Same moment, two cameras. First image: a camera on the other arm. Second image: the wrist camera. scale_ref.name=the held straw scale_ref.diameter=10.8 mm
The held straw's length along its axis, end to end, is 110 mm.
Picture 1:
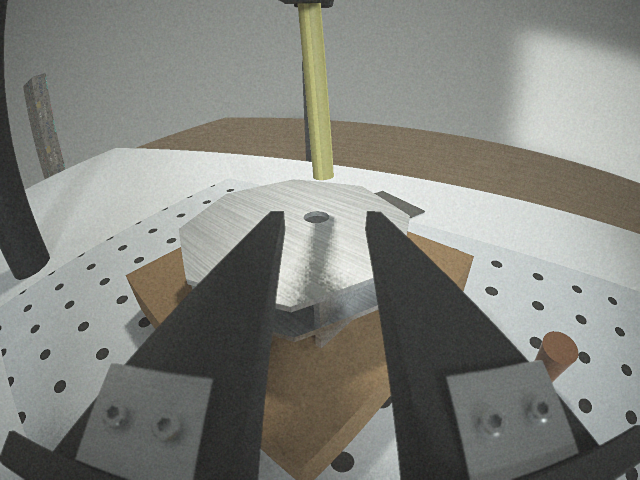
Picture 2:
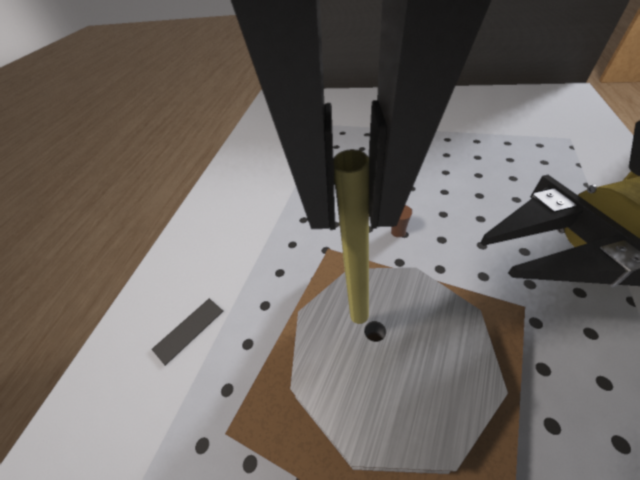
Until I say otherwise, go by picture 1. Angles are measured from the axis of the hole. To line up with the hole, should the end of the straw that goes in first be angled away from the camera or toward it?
away
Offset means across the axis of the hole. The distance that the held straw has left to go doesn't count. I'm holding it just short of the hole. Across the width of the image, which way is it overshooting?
To the right.
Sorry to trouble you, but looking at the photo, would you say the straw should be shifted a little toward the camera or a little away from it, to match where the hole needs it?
toward
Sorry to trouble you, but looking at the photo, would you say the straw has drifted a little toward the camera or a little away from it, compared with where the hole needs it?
away
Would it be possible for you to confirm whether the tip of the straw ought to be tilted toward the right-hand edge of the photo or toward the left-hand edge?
It ought to be tilted toward the left-hand edge.
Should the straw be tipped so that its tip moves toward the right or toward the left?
Its tip should move toward the left.
